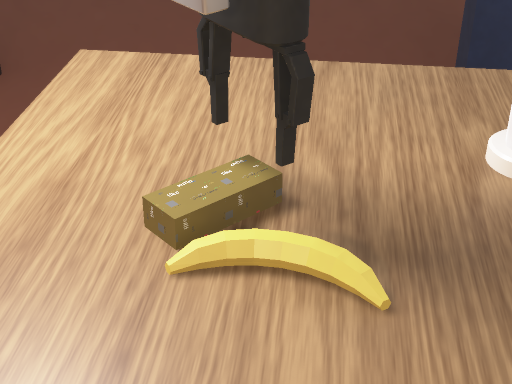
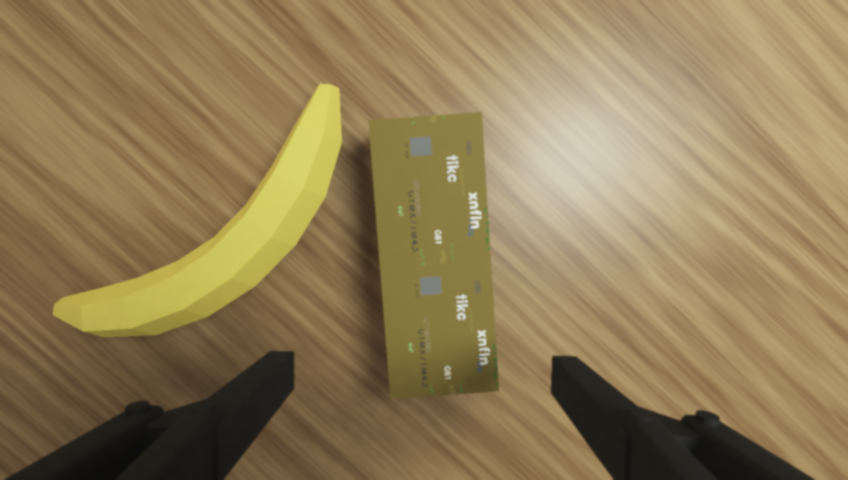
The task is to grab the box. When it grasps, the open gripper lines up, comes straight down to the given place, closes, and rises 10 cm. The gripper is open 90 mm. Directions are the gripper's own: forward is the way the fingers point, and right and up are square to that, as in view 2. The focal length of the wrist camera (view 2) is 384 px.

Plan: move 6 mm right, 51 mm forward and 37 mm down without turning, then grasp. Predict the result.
The fingers miss it, and close on air.

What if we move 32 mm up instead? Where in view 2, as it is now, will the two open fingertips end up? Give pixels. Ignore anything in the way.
(294, 280) and (554, 285)

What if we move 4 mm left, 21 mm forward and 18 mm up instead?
(302, 306) and (526, 310)

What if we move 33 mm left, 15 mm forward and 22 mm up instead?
(222, 297) and (455, 301)

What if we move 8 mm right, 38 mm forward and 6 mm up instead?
(342, 323) and (542, 326)

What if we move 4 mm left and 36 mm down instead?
(283, 469) and (536, 474)

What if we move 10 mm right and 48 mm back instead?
(266, 455) and (665, 462)
